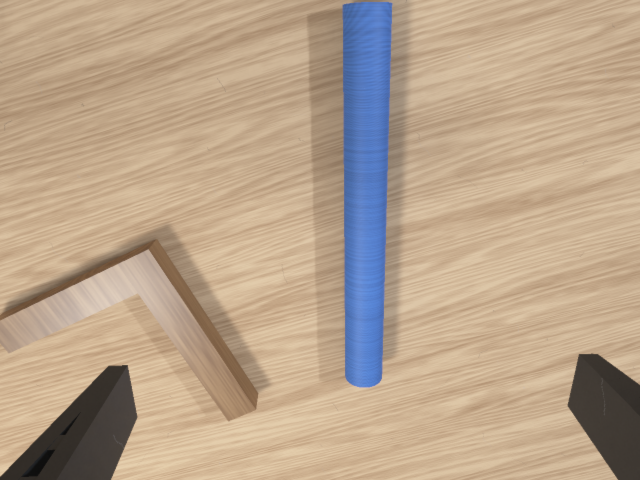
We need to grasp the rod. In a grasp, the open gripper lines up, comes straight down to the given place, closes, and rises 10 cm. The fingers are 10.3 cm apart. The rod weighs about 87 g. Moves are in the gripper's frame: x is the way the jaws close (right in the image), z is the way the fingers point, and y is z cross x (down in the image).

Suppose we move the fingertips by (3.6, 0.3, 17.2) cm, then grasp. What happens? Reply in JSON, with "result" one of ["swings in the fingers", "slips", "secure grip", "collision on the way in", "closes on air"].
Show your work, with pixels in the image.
Open fingertips: (299, 195) and (479, 192)
Their height above the table: 0.6 cm
Way in: clear.
The fingers overlap it by 1.8 cm from their tips.
Width at the pads: 2.4 cm
Once gripped, the pads press on it head-on.
Weight: about 87 g
Center of mass: (365, 217), 1.2 cm horizontally from the middle of where it's gripped
The pads can hold that.
Answer: {"result": "secure grip"}

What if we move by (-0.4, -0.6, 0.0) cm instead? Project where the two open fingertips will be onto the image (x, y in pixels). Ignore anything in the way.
(109, 370) and (559, 359)
